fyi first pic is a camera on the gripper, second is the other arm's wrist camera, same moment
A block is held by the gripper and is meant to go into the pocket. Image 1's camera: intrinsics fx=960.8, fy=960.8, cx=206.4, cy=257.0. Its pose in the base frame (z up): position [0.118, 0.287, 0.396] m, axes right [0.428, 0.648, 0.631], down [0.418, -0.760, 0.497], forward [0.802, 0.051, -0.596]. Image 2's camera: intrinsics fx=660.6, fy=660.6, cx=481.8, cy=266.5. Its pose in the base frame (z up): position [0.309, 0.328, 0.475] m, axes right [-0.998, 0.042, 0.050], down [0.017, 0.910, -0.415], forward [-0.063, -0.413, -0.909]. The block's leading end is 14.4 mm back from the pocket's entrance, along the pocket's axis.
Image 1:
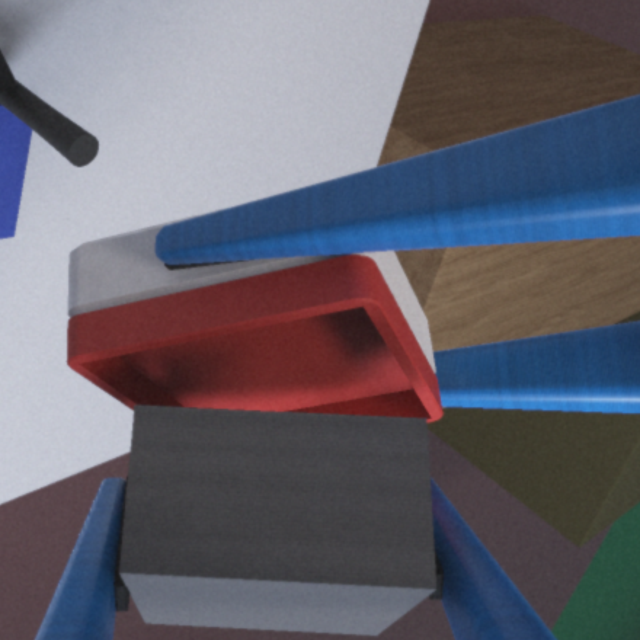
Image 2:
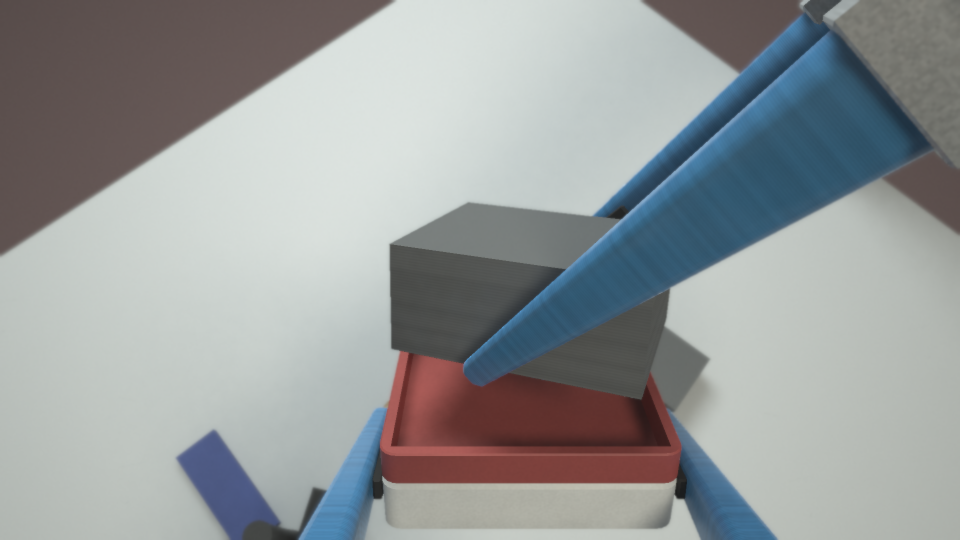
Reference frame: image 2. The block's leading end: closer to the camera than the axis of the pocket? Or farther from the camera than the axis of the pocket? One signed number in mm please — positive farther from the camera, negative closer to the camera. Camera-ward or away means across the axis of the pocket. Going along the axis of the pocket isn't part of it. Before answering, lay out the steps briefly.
Image 2: leading end at [537, 333], pocket at [524, 381]
Image 1: leading end at [270, 461], pocket at [272, 393]
Let g be the gap along the axis, d the offset away from image 2's camera, and s the offset to the right in image 2
s ≈ 3.1 mm
In image 2 it looks 12.4 mm out along the axis: 0.83 g + 0.56 d - 0.01 s = 12.4
In image 1 it looks -1.4 mm across the axis (right is positive): -0.98 d - 0.2 s = -1.4
Solving: g = 14.4 mm, d = 0.8 mm
=> 0.8

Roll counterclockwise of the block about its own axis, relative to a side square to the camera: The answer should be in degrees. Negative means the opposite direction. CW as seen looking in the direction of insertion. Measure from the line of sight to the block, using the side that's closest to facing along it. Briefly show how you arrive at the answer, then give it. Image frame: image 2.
Across its leading end, its midline runs from [433, 314] to [655, 354]
Square to the camera, that would run from [424, 325] to [655, 341]
So it's rolled about 15° clockwise
=> -15

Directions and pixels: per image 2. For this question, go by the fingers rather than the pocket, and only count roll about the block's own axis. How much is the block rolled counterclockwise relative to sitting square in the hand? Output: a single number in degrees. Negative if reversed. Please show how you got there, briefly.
Across its leading end, its midline runs from [433, 314] to [655, 354]
Square in the fingers, that would run from [433, 314] to [655, 354]
So it's rolled about 0°
=> 0

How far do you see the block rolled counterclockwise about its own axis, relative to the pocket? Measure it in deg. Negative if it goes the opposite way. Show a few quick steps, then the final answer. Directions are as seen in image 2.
Across its leading end, its midline runs from [433, 314] to [655, 354]
Matched to the pocket, that would run from [422, 330] to [653, 336]
So it's rolled about 21° clockwise
=> -21

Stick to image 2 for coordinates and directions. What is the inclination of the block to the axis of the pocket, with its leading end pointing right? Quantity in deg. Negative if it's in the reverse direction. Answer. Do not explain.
-1
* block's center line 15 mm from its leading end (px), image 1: [268, 543]
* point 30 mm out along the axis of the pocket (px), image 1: [285, 549]
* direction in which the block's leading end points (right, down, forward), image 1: [0.05, -0.89, 0.46]
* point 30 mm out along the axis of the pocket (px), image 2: [527, 278]
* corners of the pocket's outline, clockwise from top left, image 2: [412, 332], [625, 332], [671, 446], [390, 446]
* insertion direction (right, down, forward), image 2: [0.00, 0.91, 0.41]
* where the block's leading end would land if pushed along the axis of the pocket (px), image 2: [536, 380]
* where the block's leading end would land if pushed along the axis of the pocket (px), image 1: [264, 389]
